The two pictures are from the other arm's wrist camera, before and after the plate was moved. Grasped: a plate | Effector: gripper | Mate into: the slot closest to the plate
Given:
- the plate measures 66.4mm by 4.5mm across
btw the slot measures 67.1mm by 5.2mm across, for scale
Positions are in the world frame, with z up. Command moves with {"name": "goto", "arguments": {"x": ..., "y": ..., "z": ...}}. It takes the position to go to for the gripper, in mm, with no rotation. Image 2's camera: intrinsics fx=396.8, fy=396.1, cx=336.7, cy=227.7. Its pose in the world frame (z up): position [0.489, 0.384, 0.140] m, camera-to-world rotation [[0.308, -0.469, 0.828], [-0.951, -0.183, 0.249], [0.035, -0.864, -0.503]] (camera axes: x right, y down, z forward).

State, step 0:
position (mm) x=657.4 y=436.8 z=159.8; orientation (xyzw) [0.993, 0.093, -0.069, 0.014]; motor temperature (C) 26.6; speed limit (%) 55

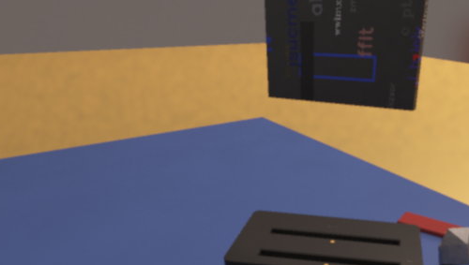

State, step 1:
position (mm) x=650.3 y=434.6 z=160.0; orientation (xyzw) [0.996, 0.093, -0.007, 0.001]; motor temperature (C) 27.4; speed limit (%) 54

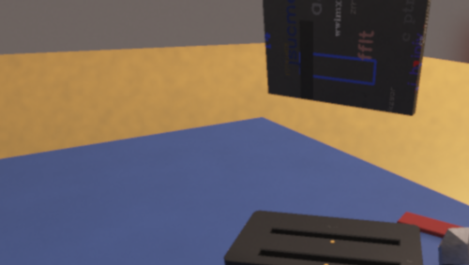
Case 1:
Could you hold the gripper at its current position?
{"name": "goto", "arguments": {"x": 650.3, "y": 434.6, "z": 160.0}}
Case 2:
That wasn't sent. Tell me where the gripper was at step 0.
x=657.4 y=436.8 z=159.8
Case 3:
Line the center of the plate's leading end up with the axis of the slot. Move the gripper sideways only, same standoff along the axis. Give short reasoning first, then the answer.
Now at x=650.3 y=434.6 z=160.0
Move by x=3.5 y=0.5 z=0.0
x: 650.3 + 3.5 = 653.8
y: 434.6 + 0.5 = 435.1
z: 160.0 + 0.0 = 160.0
Final answer: {"name": "goto", "arguments": {"x": 653.8, "y": 435.1, "z": 160.0}}
